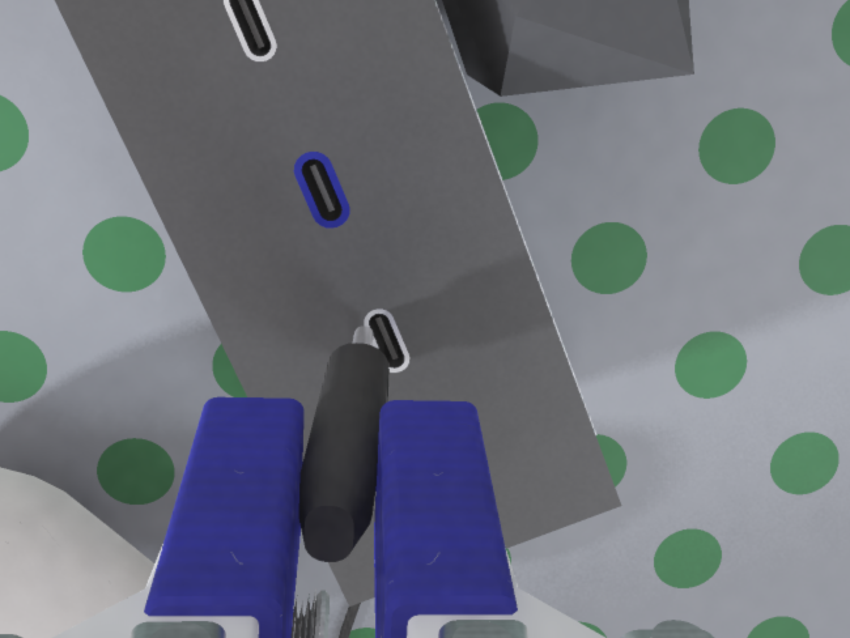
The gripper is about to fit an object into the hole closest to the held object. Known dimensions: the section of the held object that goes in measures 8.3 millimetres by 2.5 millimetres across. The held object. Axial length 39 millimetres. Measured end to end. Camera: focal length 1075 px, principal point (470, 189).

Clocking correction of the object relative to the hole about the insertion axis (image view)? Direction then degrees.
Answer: CCW 24.0 deg

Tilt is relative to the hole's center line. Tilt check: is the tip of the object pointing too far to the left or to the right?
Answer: right

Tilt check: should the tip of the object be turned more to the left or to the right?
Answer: left

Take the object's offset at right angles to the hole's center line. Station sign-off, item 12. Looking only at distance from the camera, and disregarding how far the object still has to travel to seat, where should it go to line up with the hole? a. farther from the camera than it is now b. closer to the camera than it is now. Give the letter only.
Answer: b

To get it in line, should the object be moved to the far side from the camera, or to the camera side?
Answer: To the camera side, 0.6 mm.

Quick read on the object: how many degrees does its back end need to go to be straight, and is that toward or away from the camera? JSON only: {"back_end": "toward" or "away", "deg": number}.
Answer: {"back_end": "toward", "deg": 2.1}

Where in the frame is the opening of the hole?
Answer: (386, 341)

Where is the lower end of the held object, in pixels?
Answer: (363, 352)

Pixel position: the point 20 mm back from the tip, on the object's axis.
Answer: (347, 433)

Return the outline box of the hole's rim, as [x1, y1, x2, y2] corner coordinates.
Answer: [369, 313, 404, 368]

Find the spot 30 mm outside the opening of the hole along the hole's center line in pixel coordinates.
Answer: (392, 458)

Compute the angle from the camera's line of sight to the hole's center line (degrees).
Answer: 25.1

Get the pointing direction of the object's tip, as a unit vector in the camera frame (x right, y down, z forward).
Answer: [-0.01, -0.33, 0.94]

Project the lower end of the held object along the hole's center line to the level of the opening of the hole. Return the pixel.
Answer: (363, 346)
